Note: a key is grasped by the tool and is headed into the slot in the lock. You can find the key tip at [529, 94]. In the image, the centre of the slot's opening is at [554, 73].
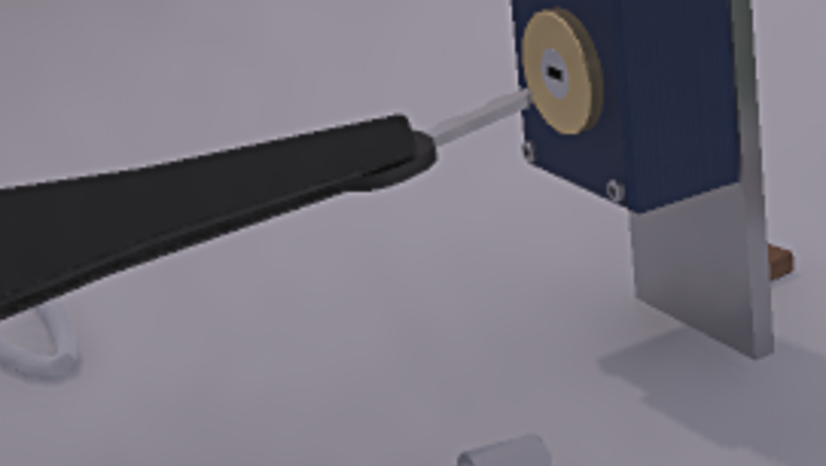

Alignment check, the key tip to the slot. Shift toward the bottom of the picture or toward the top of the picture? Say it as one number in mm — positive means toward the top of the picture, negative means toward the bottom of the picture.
3.3
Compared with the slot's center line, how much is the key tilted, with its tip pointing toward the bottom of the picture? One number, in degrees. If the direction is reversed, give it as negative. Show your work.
Tip at [529, 94]
30 mm back along its center line: [422, 141]
If it were straight, that would be at [417, 125]
The difference has a component of 16.2 px toward the bottom of the picture
At about 4.38 px/mm, that's 16.2 / 4.38 = 3.7 mm
Its tail end leans asin(3.7 / 30) = 7° that way, so its tip points toward the top of the picture
So: -7
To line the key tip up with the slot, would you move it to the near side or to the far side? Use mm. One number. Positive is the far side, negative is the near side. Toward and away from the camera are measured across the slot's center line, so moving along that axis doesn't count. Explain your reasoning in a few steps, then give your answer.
Tip at [529, 94], slot at [554, 73]
Gap along the axis ≈ 15.6 mm
Pushed straight in, it lands at [584, 79]
Its miss has a component of 27.0 px to the near side
Scale that way ≈ 2.03 px/mm
Offset = 27.0 / 2.03 = 13.3 mm
So: 13.3
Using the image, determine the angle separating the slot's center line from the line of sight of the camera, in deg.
61°
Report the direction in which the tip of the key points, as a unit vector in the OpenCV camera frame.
[0.77, -0.31, 0.55]
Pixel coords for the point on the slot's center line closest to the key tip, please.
[500, 88]
